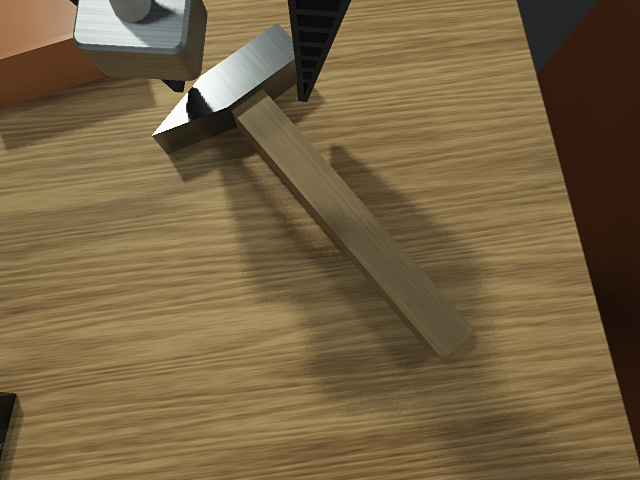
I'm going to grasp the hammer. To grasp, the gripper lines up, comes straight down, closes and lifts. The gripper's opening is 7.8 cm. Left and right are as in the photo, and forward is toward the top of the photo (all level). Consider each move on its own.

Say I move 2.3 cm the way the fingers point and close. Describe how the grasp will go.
A finger hits the hammer on the way in.

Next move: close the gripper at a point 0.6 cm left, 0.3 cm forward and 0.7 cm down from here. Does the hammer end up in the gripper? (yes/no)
no

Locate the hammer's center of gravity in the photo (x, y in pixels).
[251, 101]
